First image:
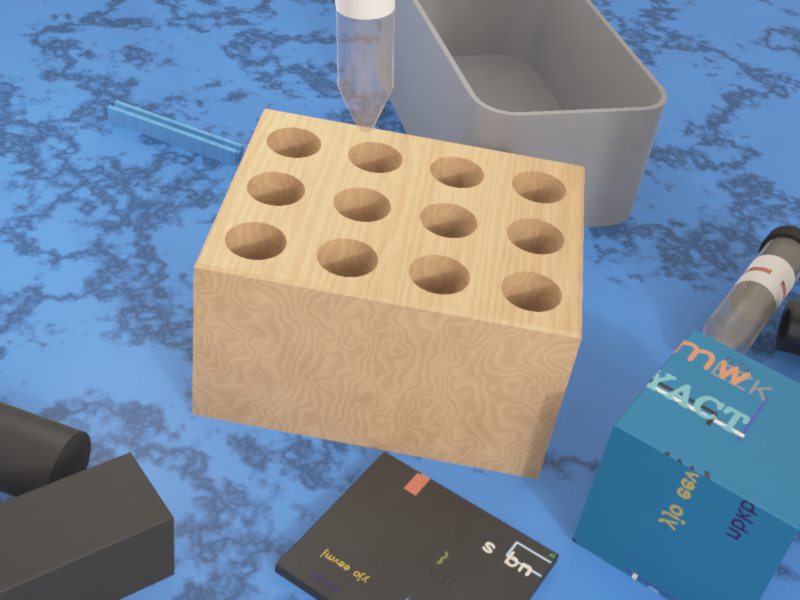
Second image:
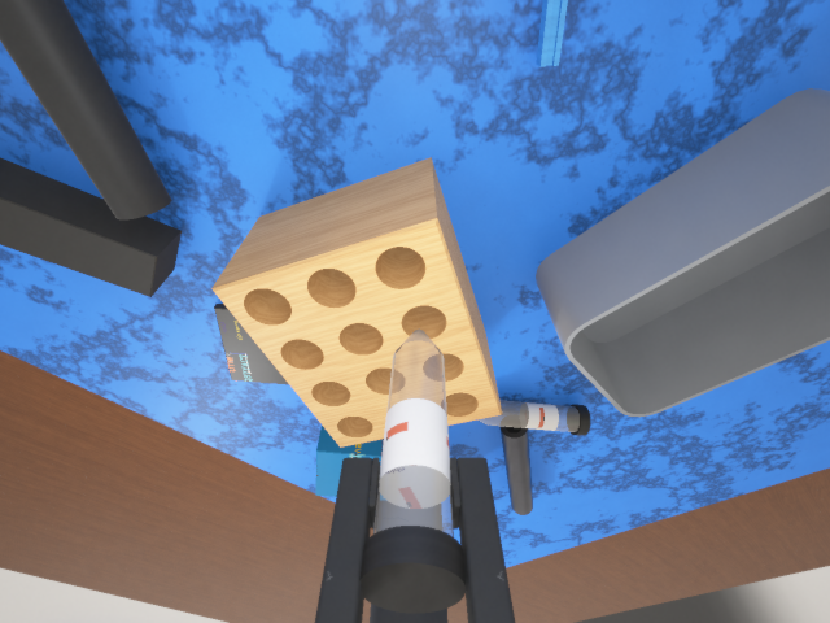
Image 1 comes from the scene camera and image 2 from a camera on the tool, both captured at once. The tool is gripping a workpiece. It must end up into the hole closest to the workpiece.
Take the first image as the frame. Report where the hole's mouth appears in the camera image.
(375, 157)
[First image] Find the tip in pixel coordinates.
(365, 129)
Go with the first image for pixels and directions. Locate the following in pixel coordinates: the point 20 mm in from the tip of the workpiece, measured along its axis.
(365, 79)
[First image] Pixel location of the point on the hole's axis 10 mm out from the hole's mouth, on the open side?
(378, 134)
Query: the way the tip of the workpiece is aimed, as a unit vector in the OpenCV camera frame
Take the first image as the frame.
[-0.02, 0.77, 0.63]
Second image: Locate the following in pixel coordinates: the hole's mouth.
(424, 323)
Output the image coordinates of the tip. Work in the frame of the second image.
(419, 334)
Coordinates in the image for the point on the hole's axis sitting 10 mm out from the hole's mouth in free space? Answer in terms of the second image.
(424, 338)
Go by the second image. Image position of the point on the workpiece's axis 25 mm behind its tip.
(418, 374)
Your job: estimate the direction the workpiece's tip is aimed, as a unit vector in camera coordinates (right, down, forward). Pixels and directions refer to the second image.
[0.03, -0.54, 0.84]
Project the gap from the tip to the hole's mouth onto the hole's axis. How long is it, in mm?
12 mm
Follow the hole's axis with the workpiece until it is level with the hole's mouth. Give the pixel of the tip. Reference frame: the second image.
(418, 316)
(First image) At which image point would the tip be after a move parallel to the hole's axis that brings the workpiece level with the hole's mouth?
(362, 156)
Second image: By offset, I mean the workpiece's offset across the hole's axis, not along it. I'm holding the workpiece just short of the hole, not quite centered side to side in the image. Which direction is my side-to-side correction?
Rightward.
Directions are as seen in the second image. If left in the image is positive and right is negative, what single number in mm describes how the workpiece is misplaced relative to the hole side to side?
+2 mm
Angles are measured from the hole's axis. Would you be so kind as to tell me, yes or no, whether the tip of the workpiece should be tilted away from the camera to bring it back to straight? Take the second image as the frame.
No
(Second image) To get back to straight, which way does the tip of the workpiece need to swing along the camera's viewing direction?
Toward the camera
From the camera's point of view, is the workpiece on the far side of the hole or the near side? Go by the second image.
The near side
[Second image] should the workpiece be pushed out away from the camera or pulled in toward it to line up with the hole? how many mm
pushed out away from the camera, 4 mm
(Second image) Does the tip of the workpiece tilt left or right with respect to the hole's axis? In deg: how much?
1 degree right
